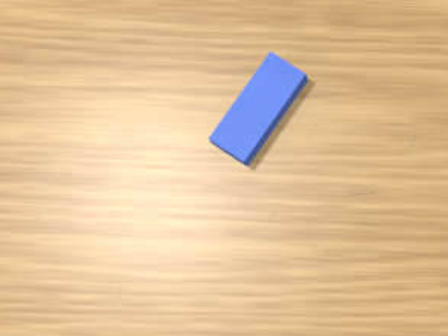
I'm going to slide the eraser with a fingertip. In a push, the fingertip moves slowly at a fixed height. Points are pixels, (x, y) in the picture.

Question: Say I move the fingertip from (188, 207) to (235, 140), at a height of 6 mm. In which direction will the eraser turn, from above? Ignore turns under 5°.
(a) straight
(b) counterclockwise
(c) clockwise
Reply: a
